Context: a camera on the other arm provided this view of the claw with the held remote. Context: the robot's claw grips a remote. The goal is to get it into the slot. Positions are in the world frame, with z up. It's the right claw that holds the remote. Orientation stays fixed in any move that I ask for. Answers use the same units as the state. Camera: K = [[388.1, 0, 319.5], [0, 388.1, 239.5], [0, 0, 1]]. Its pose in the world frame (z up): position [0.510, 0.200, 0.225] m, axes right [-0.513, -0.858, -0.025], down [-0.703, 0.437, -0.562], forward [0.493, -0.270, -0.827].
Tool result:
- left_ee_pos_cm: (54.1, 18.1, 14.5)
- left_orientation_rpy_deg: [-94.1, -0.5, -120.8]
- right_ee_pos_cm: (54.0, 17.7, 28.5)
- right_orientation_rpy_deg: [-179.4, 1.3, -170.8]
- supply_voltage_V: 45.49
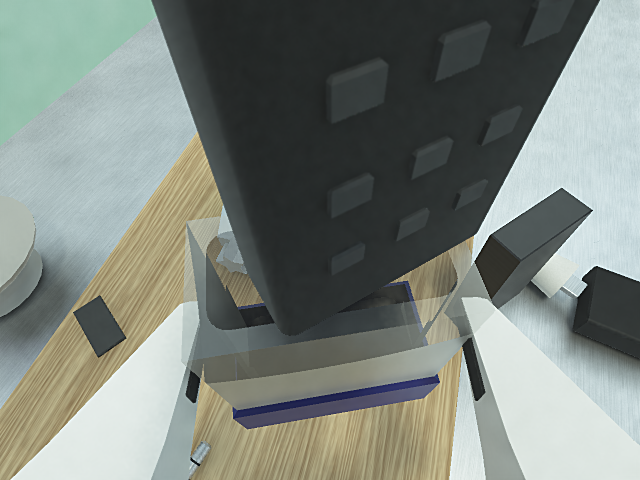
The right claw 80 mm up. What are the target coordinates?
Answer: (54.0, 17.7, 36.5)

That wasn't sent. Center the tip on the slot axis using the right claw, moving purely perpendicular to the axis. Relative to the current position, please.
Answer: (0.2, 0.7, 0.0)
